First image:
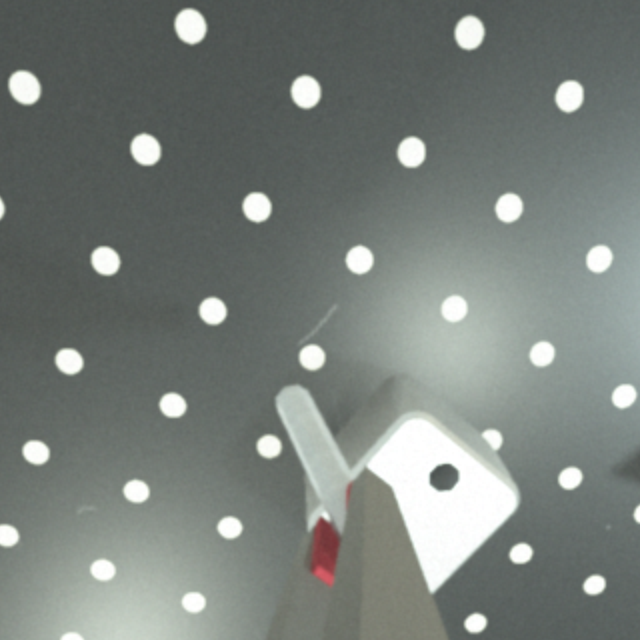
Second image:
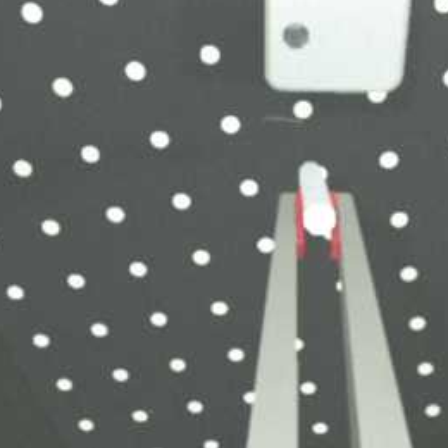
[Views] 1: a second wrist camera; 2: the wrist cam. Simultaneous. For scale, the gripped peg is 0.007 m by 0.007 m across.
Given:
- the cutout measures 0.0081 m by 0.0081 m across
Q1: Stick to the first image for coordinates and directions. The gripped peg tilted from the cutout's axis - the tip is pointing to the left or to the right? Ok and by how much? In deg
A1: Left, 10.3 deg

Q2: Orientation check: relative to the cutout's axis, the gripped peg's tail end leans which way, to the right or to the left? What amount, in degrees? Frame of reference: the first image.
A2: Right, 10.3 deg

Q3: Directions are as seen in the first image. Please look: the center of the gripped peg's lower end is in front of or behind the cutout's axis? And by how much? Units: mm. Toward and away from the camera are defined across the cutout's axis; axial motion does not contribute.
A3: In front, 31 mm

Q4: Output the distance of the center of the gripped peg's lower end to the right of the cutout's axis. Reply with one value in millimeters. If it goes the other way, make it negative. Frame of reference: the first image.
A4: -29

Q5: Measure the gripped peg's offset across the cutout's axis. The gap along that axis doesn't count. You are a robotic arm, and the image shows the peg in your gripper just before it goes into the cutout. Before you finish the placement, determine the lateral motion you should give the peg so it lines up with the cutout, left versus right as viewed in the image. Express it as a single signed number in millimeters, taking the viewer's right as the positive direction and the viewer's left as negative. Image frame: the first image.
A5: +29 mm

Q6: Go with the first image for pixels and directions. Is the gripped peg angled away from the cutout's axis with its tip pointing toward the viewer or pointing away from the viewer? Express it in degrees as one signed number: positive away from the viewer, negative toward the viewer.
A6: -14.8
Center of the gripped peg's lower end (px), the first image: [292, 400]
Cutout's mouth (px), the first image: [444, 477]
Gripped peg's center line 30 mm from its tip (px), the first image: [331, 478]
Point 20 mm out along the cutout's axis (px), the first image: [459, 514]
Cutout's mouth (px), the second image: [295, 35]
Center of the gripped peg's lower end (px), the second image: [310, 173]
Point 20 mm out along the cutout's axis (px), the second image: [296, 57]
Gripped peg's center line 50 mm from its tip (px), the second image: [317, 208]
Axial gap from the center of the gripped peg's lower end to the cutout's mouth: 9 mm
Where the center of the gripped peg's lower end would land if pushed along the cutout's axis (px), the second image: [309, 161]
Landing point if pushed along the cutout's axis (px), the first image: [292, 387]
